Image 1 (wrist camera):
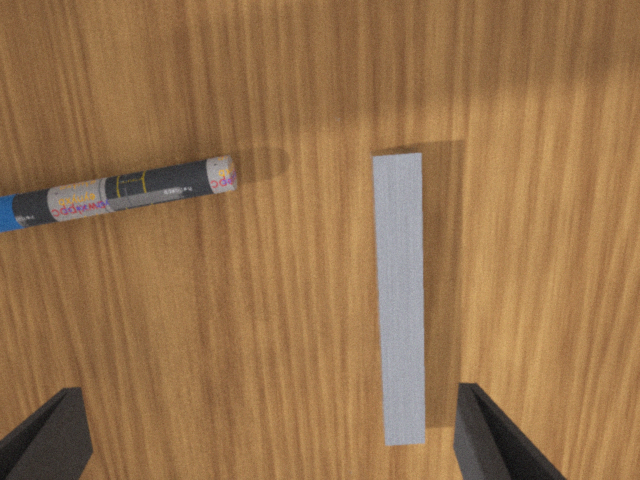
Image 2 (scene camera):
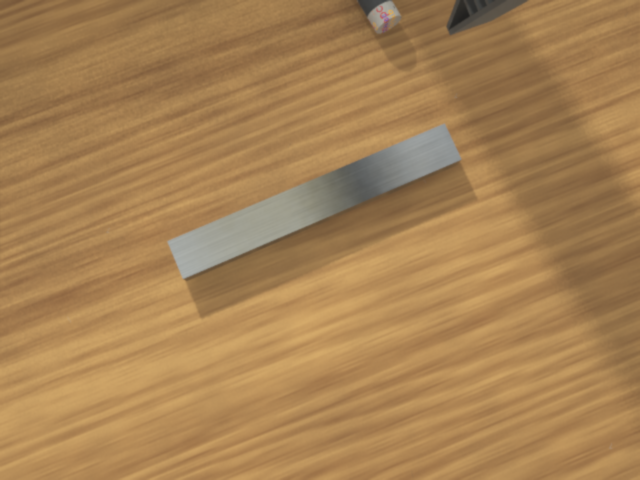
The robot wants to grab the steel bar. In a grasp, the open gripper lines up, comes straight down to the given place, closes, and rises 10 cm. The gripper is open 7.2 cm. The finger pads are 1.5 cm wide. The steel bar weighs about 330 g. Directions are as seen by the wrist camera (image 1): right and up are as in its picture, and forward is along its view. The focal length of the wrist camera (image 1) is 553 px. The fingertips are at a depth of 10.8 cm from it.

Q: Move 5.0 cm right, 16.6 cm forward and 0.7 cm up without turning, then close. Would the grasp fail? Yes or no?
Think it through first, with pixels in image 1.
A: Open fingertips: (329, 295) and (475, 294)
Their height above the table: 0.7 cm
Way in: clear.
The fingers overlap it by 0.5 cm from their tips.
Width at the pads: 2.1 cm
Once gripped, the pads press on it head-on.
Weight: about 330 g
Center of mass: (399, 308), 0.8 cm horizontally from the middle of where it's gripped
The pads can hold that.
Answer: No

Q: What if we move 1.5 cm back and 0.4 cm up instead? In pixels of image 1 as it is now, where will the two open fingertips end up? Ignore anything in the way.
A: (49, 428) and (477, 423)
